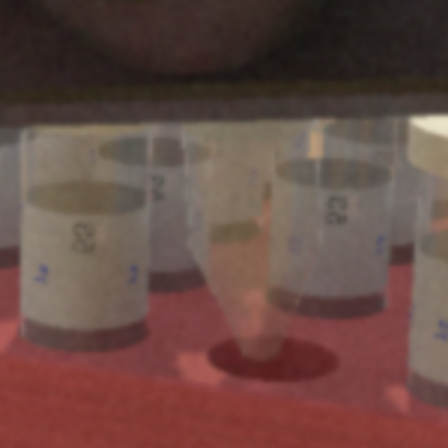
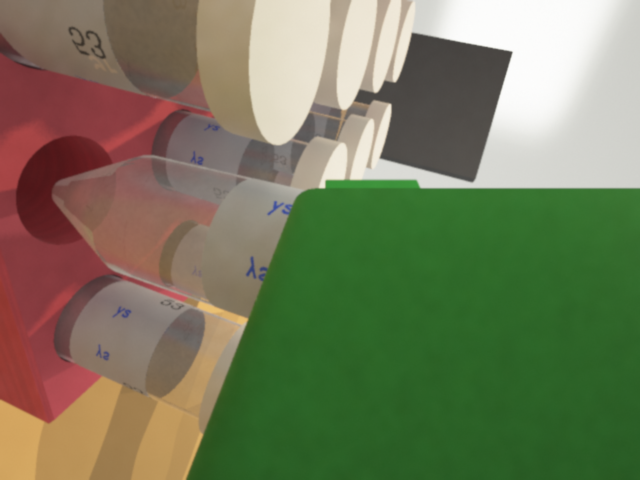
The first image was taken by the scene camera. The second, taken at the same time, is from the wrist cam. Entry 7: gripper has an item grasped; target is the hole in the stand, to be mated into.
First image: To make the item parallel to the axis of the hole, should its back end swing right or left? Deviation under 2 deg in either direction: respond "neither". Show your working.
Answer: Leading end at [261, 353]
30 mm back along its center line: [253, 192]
If it were straight, that would be at [268, 191]
The difference has a component of 15.0 px left
At about 5.76 px/mm, that's 15.0 / 5.76 = 2.6 mm
Its back end leans asin(2.6 / 30) = 5° that way, so its leading end points right
=> right
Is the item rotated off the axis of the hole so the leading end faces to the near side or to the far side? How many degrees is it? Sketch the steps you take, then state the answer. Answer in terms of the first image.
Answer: Leading end at [261, 353]
30 mm back along its center line: [253, 192]
If it were straight, that would be at [268, 191]
The difference has a component of 1.1 px to the near side
At about 1.55 px/mm, that's 1.1 / 1.55 = 0.7 mm
Its back end leans asin(0.7 / 30) = 1° that way, so its leading end points to the far side
=> 1 deg to the far side
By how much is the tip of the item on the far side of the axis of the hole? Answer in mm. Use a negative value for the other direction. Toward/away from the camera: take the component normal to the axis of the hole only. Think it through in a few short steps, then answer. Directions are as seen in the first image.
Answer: The first image: leading end at [261, 353], hole at [272, 358]
The second image: leading end at [65, 192], hole at [72, 191]
Let g be the gap along the axis, d the offset away from the first image's camera, and s the offset to the right in the first image
s ≈ -2.1 mm
In the first image it looks 0.7 mm out along the axis: 0.94 g + 0.34 d = 0.7
In the second image it looks 0.7 mm across the axis (down is positive): -0.79 d + 0.62 s = 0.7
Solving: g = 1.7 mm, d = -2.5 mm
=> -2.5
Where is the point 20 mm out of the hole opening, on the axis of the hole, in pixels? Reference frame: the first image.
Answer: [277, 251]
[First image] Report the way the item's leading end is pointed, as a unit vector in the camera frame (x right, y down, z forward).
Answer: [0.06, 0.96, 0.28]
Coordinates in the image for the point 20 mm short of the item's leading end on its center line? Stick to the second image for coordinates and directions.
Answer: [142, 215]
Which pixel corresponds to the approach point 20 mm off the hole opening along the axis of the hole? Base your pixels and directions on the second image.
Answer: [150, 217]
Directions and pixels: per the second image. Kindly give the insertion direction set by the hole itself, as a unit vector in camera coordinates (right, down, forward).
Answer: [-0.93, -0.29, 0.21]
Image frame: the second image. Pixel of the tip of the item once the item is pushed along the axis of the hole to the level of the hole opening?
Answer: [59, 190]
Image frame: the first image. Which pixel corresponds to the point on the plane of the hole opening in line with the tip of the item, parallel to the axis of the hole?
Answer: [260, 362]
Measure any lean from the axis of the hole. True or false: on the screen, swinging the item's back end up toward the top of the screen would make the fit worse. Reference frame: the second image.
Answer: True
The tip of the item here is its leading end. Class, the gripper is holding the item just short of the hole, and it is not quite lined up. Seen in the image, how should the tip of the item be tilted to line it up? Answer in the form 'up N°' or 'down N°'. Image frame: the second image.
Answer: up 2°
